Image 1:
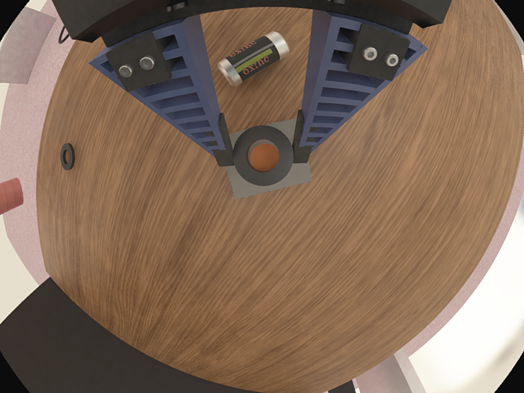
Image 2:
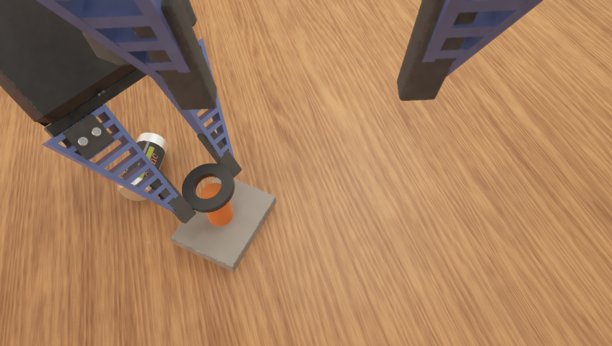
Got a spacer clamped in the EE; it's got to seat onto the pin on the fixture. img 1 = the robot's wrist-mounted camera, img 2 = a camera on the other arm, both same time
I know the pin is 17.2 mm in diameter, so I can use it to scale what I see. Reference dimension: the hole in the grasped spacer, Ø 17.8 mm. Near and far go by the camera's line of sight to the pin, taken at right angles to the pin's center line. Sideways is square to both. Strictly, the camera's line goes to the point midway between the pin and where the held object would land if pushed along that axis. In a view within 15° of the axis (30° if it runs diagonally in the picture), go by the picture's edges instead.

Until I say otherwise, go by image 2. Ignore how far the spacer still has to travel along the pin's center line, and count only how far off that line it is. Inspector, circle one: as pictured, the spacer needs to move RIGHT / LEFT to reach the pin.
Right
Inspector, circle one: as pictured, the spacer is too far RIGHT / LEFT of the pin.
Left
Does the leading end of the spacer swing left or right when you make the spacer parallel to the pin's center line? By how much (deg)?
Left, 8 deg
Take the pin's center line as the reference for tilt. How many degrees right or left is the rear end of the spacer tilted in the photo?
8° left.
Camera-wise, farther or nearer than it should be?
Farther
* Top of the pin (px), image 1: (265, 158)
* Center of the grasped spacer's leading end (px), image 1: (263, 155)
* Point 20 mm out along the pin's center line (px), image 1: (265, 161)
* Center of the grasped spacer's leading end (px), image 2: (209, 189)
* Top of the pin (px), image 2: (213, 193)
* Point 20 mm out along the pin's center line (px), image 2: (208, 175)
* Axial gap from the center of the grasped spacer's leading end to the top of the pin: 4.6 mm
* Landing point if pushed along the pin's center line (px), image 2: (210, 193)
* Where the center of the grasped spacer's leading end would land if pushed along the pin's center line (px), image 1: (263, 154)
